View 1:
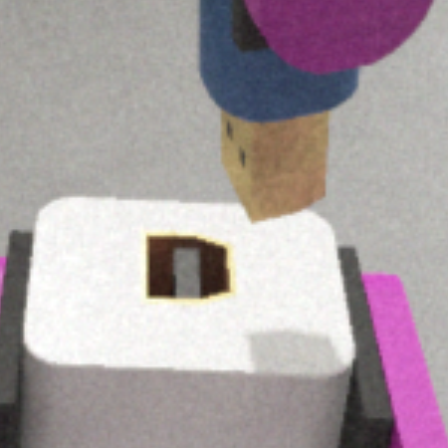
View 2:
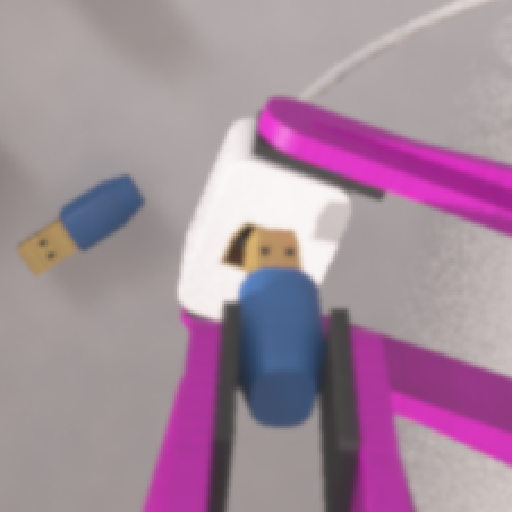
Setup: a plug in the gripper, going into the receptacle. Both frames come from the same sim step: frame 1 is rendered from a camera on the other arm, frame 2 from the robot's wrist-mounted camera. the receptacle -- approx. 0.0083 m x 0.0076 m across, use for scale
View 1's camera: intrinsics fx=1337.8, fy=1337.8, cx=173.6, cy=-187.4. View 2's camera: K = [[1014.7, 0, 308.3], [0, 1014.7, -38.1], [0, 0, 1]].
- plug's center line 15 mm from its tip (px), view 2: (277, 317)
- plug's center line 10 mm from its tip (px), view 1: (277, 96)
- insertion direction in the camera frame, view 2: [-0.04, -0.27, 0.96]
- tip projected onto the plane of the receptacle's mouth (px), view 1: (263, 271)
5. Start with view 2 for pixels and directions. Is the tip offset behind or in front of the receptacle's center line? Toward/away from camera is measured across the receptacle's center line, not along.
in front
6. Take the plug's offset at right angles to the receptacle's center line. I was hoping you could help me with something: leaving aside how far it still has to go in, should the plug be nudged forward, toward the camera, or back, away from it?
back
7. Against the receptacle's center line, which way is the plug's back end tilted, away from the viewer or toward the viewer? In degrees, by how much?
5.9° away
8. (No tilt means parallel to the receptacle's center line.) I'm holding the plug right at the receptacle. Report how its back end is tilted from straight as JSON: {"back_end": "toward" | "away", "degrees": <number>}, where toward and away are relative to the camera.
{"back_end": "away", "degrees": 5.9}
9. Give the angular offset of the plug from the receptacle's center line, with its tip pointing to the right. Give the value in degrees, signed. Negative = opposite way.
-1.6
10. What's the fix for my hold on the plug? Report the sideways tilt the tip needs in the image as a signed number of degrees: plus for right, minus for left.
1.6°
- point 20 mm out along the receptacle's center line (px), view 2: (255, 327)
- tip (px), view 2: (273, 247)
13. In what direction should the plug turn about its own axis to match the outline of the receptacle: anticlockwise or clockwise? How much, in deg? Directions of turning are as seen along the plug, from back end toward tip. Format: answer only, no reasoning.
15.7° clockwise
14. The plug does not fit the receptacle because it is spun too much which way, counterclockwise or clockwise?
counterclockwise
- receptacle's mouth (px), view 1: (188, 267)
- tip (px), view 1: (274, 185)
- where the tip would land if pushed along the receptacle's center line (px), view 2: (272, 213)
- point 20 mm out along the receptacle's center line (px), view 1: (206, 86)
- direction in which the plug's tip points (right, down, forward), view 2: [-0.07, -0.37, 0.93]
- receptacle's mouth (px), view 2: (256, 249)
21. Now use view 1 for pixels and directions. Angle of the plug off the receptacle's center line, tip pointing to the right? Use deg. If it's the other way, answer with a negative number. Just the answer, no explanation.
+4.4
